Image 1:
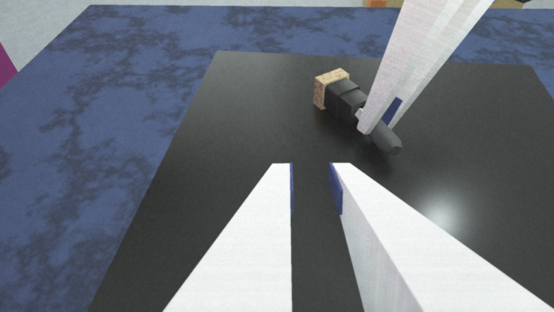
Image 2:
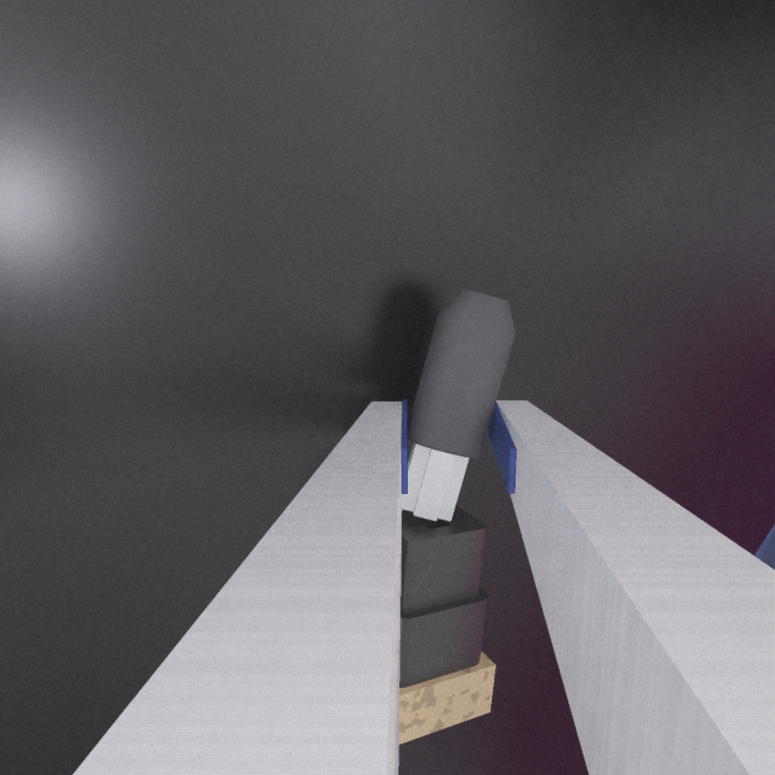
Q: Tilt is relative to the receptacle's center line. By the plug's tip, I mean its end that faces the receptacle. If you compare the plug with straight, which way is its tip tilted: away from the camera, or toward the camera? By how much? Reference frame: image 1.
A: Away from the camera, 8.8 degrees
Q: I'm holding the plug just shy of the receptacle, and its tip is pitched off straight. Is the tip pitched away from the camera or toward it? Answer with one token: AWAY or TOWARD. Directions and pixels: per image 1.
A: AWAY
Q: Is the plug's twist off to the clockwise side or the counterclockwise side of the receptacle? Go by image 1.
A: clockwise
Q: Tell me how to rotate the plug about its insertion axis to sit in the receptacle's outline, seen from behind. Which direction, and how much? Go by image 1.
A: Counterclockwise, 30.5 degrees
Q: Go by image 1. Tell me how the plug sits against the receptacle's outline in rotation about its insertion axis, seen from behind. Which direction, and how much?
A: Clockwise, 30.5 degrees
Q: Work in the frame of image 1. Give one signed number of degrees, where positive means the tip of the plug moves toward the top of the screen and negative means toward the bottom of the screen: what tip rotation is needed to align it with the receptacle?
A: -7.8
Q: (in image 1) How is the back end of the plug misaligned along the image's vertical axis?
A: Tilted down
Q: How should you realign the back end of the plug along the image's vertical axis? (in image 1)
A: Tilt it up
